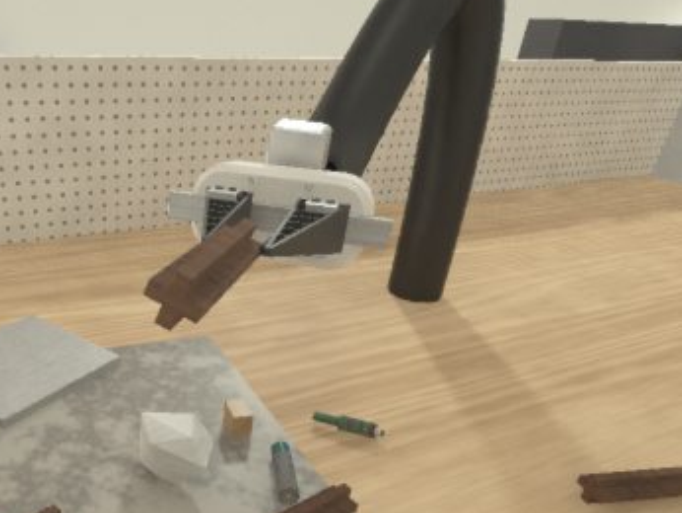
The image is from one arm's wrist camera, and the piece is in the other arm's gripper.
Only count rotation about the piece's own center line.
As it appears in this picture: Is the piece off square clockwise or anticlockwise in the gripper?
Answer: clockwise

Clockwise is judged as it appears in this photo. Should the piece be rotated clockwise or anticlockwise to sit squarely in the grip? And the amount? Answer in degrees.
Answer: anticlockwise, 19°

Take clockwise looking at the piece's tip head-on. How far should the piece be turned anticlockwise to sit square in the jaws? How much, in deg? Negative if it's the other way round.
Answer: +19
